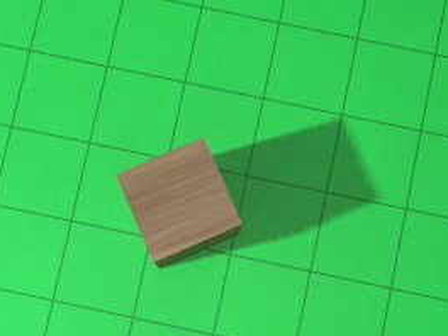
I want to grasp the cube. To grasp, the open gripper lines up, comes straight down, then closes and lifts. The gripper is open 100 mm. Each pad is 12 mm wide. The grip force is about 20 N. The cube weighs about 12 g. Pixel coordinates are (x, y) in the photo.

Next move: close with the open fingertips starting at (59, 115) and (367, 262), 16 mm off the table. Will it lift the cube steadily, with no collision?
No.
